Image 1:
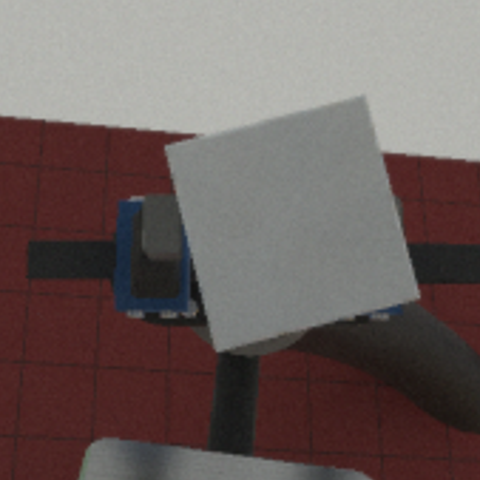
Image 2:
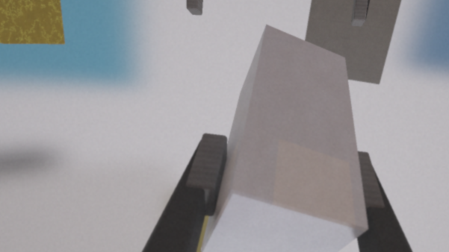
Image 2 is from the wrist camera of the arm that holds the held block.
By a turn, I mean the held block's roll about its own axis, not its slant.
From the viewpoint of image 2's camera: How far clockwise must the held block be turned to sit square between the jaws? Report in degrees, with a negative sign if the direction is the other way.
-15
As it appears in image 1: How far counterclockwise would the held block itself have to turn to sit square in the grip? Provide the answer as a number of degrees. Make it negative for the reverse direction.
-15
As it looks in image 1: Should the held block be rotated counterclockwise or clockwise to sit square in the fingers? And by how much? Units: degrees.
clockwise, 15°
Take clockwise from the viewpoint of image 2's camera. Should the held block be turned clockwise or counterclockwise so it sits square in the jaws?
counterclockwise
